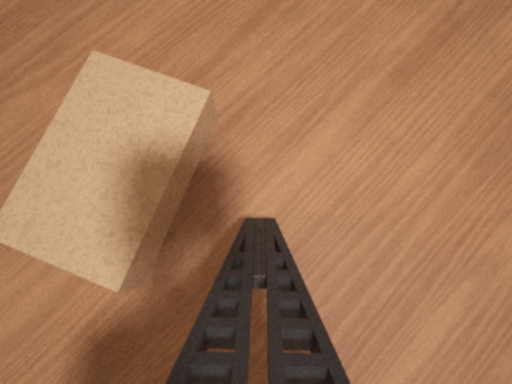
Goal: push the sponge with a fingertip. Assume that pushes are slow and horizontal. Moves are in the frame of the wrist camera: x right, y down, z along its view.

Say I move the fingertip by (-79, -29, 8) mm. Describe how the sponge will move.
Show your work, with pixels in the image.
The push goes from (260, 222) to (94, 159).
In the image, it goes mostly left.
The center of mass is at (118, 168).
The push's line passes through the center of mass.
Pushing left, through the center of mass, slides it with almost no turn.
Answer: It slides along with almost no turn.
